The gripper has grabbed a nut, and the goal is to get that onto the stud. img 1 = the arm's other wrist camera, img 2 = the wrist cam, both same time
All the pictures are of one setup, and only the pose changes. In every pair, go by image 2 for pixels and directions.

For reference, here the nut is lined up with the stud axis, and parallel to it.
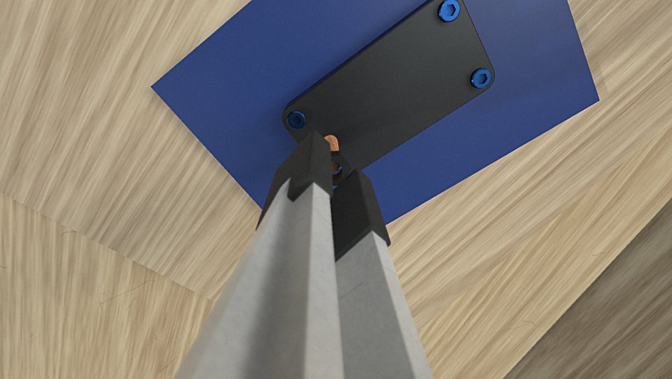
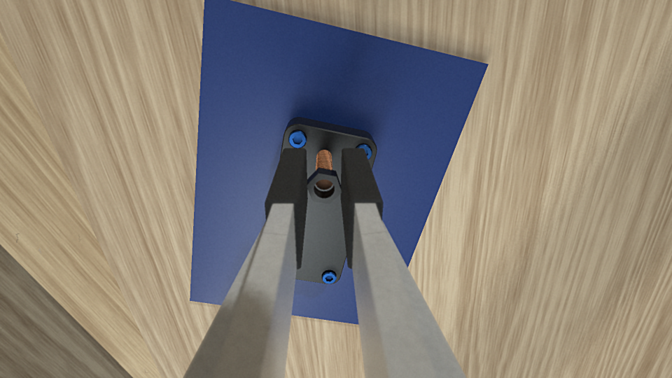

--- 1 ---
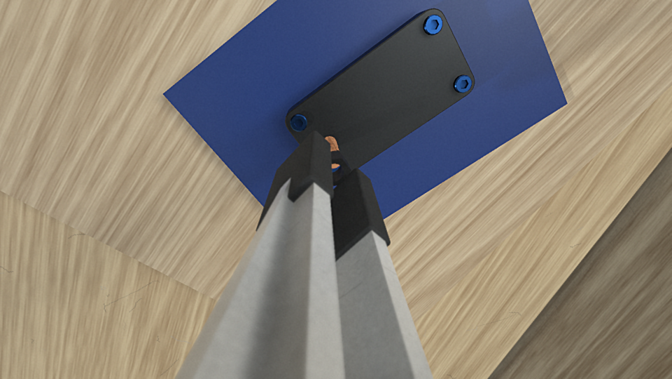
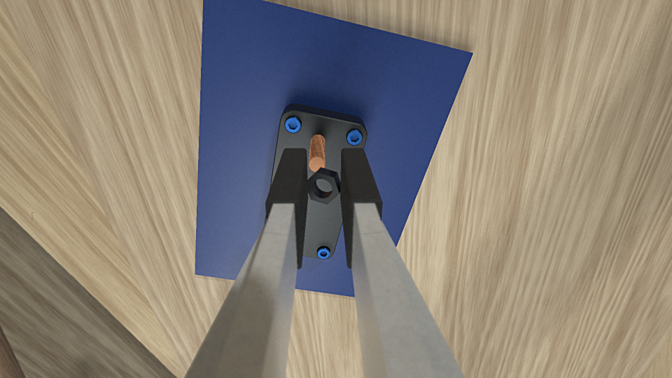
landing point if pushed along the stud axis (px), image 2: x=325, y=167
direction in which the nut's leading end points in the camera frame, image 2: [0.23, -0.39, 0.89]

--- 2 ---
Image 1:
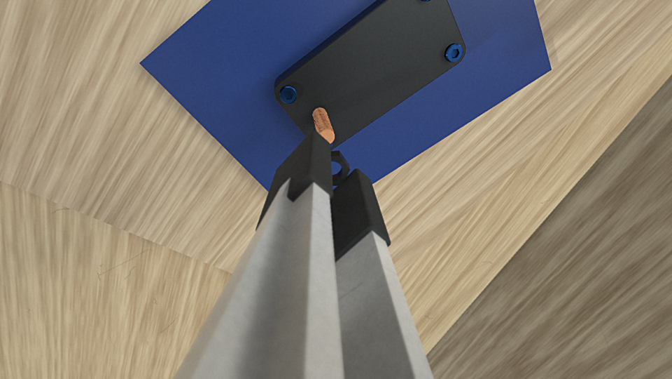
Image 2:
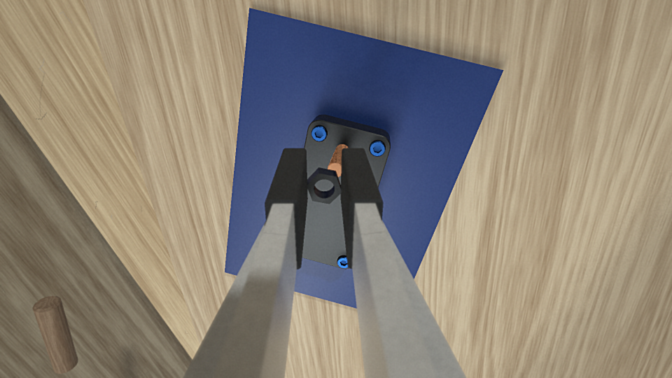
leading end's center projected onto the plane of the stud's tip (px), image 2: x=331, y=164
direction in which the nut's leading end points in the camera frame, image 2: [-0.03, -0.42, 0.91]

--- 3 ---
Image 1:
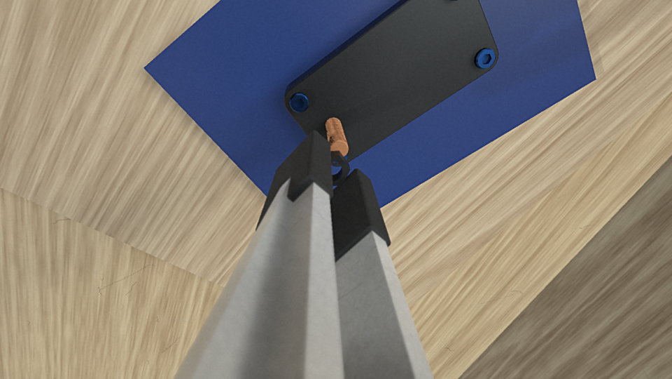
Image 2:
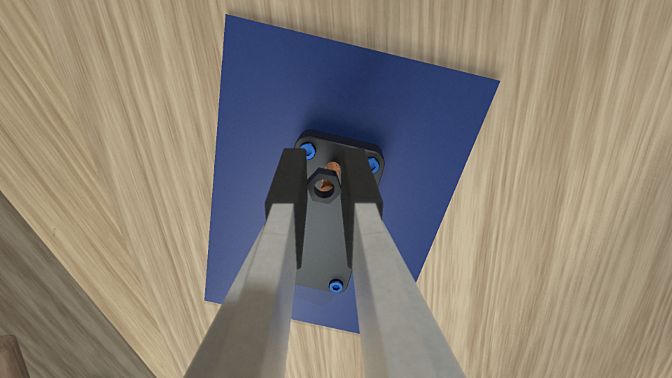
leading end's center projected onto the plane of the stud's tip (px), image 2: x=324, y=179
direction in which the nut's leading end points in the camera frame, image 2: [-0.03, -0.42, 0.91]

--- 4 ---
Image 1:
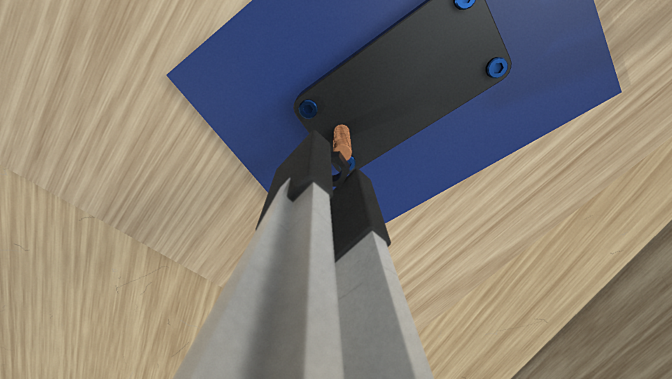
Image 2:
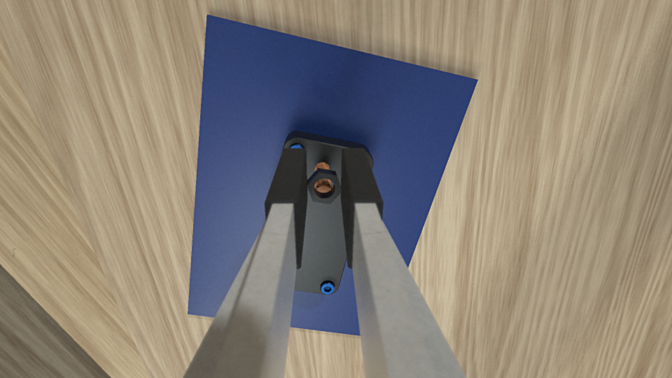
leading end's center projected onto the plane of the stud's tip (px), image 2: x=323, y=180
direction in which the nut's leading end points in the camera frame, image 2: [-0.08, -0.34, 0.94]

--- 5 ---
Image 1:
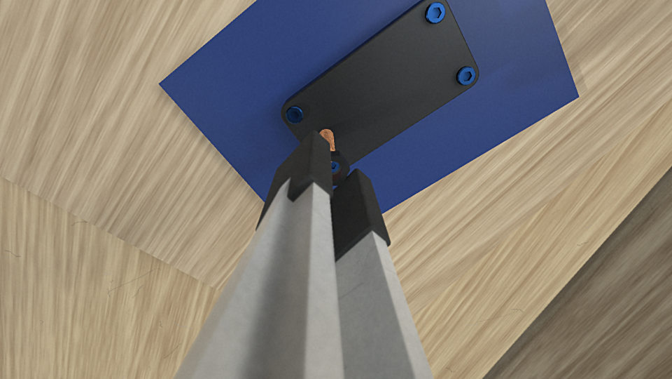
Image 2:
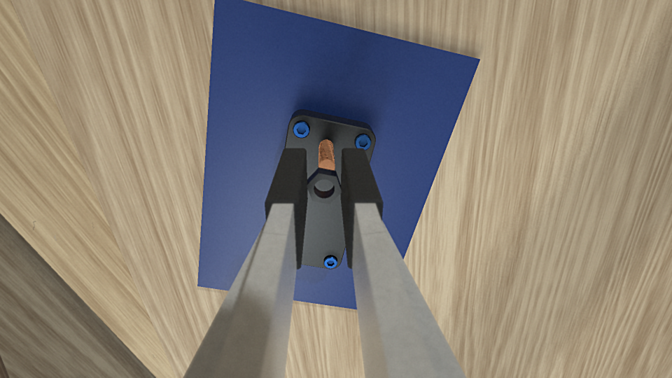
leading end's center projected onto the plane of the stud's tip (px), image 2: x=324, y=170
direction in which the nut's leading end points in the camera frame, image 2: [-0.03, -0.42, 0.91]
